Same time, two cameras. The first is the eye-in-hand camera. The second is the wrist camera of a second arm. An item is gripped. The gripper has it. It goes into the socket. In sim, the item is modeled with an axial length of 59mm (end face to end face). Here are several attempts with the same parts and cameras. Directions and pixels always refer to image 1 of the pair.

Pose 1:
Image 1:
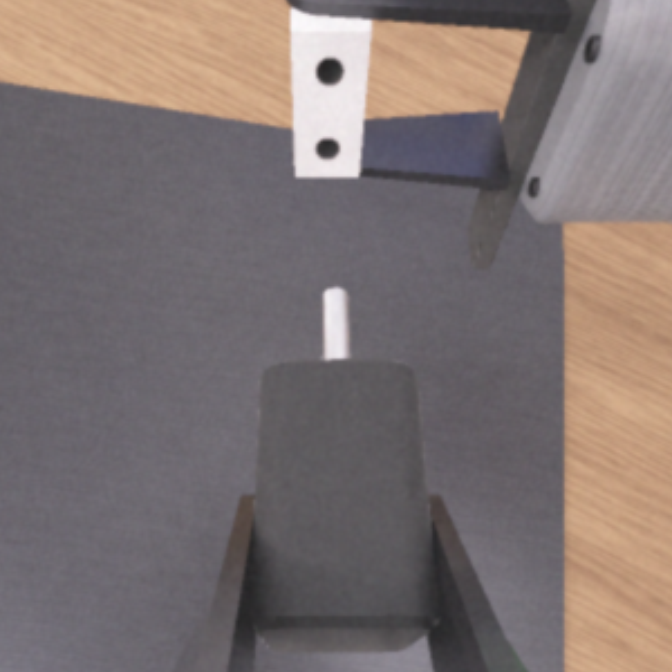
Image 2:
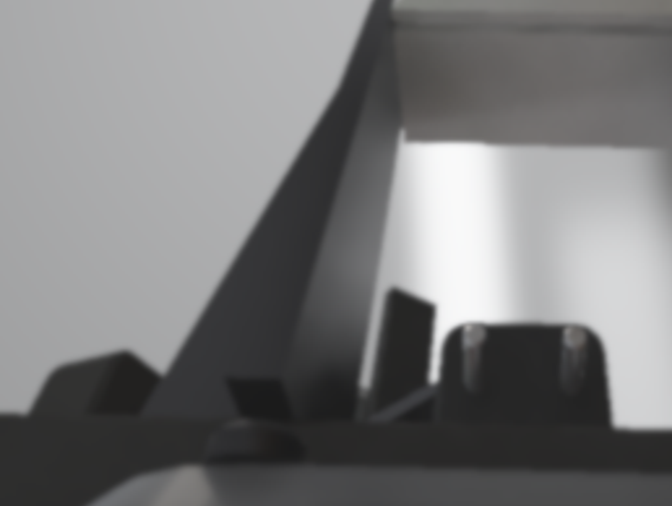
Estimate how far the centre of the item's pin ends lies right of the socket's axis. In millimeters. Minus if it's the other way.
0.0
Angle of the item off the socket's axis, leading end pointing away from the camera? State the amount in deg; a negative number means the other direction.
0.0
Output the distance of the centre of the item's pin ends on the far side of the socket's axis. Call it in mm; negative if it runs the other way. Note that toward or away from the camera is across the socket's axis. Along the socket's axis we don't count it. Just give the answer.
0.0
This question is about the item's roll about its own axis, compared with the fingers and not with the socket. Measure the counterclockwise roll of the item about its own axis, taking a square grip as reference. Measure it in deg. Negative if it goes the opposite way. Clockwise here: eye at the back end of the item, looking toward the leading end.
0.0
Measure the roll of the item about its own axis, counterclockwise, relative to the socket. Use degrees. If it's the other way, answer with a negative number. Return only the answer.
0.0
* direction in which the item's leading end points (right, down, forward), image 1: [-0.01, -0.92, 0.40]

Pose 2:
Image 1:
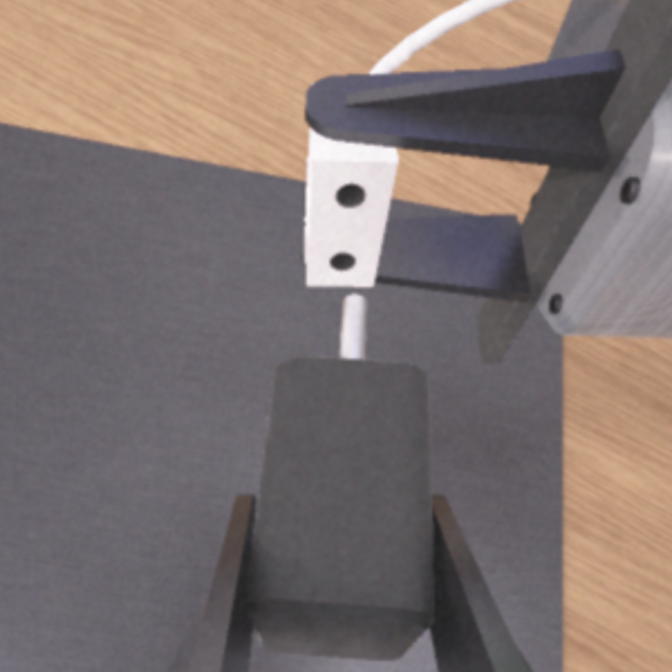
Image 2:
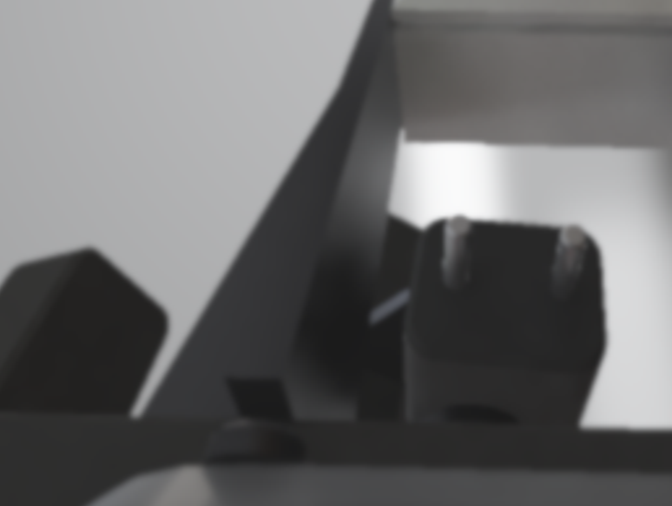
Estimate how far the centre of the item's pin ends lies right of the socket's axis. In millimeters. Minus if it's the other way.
0.4
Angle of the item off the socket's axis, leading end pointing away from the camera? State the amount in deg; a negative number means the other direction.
4.1
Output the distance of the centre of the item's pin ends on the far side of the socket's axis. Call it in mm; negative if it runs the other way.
-2.3
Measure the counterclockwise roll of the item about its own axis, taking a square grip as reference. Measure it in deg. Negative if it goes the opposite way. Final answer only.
-0.1
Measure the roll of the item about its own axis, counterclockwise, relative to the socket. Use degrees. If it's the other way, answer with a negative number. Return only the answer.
2.3
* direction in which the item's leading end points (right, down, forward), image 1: [0.07, -0.89, 0.45]
